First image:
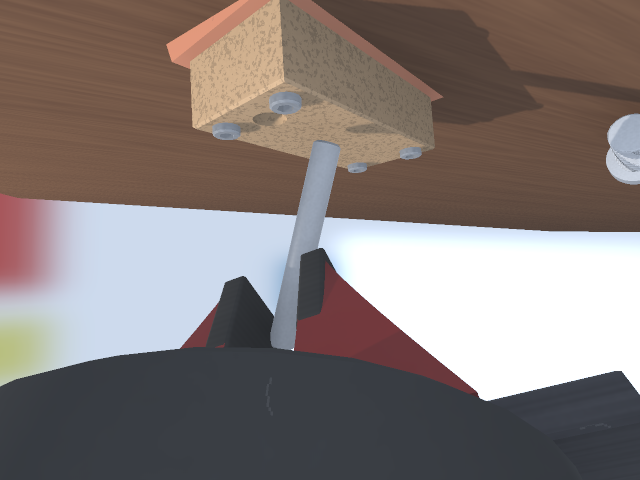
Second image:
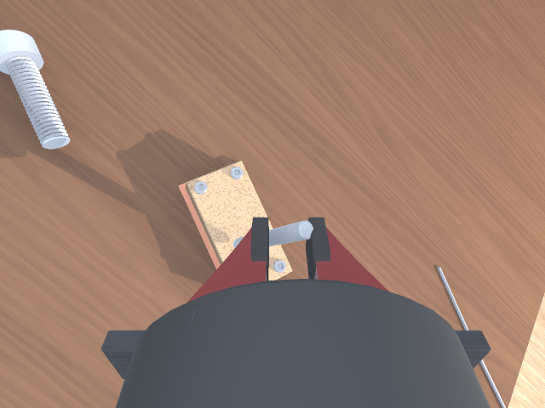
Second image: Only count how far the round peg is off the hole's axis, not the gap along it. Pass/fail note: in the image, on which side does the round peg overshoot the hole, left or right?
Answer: Left

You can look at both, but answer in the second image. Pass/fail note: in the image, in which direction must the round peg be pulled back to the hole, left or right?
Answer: Right

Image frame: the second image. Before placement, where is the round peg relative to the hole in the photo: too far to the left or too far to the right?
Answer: It's too far to the left.

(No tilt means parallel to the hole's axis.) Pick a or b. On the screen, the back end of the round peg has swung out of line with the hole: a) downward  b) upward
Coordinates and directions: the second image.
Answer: b

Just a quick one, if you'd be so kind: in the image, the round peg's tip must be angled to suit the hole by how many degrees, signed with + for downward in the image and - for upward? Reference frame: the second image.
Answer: -5°

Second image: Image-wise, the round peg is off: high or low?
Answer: High

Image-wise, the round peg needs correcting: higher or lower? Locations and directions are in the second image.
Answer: Lower

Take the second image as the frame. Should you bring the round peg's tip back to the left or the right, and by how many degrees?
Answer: The right, 19°

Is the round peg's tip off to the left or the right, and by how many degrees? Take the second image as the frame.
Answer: The left, 19°

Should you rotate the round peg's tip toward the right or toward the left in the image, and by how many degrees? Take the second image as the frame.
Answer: Toward the right, 19°
